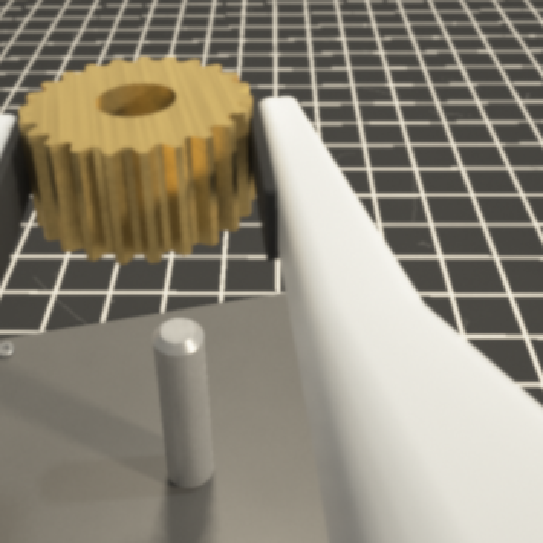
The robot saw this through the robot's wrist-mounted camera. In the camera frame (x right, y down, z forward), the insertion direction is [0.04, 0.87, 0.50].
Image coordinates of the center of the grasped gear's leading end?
(146, 198)
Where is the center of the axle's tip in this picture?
(177, 330)
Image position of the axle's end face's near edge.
(179, 343)
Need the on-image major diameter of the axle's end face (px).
35 px
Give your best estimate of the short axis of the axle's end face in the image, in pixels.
25 px
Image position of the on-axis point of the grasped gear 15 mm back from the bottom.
(137, 113)
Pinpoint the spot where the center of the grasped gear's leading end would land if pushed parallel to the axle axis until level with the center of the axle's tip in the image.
(163, 360)
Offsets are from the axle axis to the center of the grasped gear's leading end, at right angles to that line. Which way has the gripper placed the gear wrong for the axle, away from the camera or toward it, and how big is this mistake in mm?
Toward the camera, 7 mm.
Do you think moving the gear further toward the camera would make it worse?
Yes
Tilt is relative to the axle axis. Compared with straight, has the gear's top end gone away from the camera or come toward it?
Away
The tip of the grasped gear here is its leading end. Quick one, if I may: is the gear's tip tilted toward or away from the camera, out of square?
Toward
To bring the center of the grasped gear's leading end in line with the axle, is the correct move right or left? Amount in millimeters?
right, 3 mm
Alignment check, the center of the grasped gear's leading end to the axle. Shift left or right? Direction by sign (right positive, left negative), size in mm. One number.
+3
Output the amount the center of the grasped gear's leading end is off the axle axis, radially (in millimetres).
8 mm
